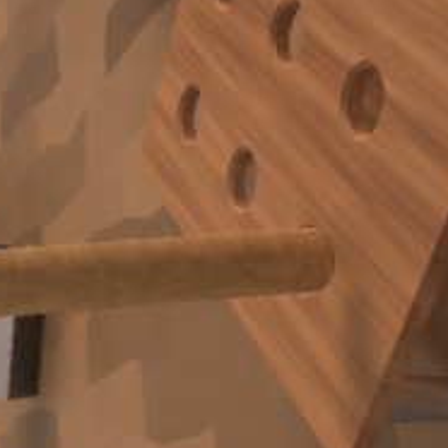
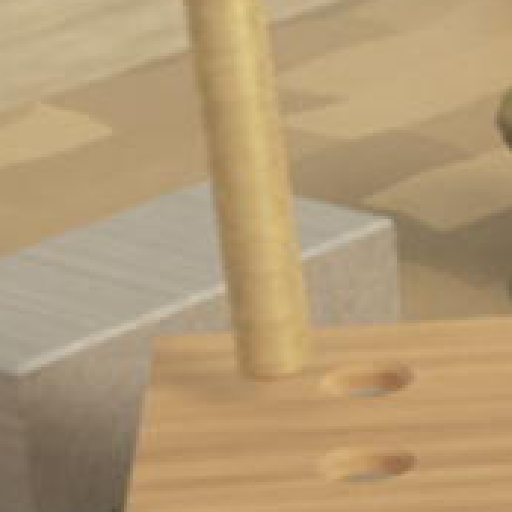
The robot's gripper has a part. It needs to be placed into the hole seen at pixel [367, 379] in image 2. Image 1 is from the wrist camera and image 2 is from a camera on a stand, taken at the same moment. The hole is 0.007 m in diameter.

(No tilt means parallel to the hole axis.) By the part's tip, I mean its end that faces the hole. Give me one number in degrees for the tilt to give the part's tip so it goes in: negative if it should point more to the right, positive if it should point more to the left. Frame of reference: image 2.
+3°
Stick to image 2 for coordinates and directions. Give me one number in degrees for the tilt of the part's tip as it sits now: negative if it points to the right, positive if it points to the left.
-3°
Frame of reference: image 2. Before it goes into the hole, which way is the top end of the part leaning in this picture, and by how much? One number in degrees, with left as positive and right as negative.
3°
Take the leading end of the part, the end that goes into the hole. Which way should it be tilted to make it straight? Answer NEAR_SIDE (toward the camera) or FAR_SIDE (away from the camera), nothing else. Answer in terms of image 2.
FAR_SIDE
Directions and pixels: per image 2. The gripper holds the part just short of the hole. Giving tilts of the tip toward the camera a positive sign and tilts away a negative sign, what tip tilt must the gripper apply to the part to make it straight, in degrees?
-5°
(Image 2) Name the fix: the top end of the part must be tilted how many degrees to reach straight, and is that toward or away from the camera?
5 degrees toward the camera
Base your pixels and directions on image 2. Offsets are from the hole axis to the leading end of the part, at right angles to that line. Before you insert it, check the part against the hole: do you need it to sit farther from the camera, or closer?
Farther
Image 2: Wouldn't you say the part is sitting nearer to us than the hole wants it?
Yes
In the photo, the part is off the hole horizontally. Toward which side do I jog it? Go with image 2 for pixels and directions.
The right side
